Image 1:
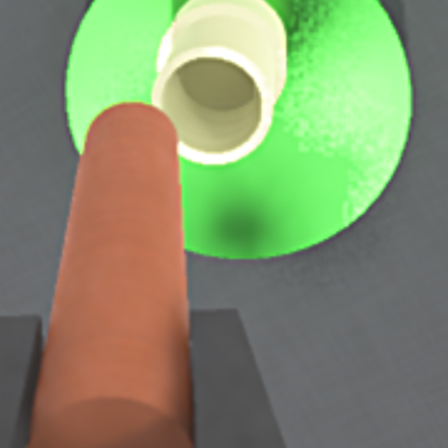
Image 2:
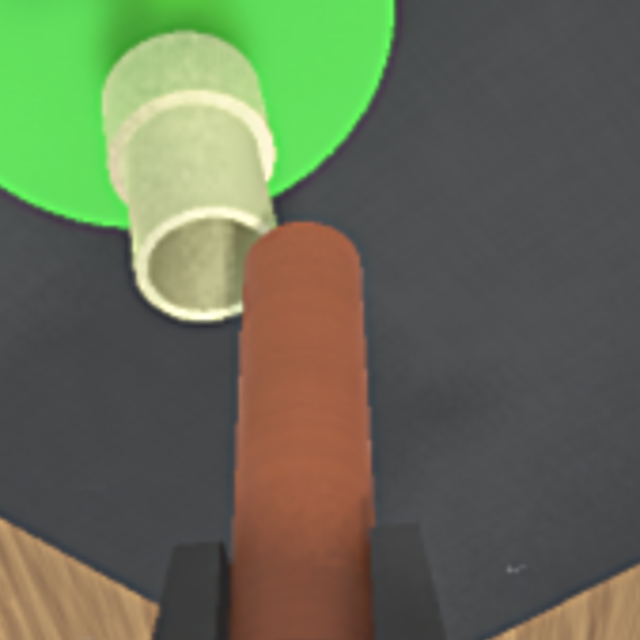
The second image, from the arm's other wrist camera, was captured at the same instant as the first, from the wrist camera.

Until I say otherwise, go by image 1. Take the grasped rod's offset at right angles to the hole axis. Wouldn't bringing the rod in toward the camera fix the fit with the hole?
Yes
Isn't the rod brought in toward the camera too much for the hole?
No
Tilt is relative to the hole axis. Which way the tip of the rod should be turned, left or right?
It should be turned to the right.
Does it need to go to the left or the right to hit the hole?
right
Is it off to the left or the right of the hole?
left
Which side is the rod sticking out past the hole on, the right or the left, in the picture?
left
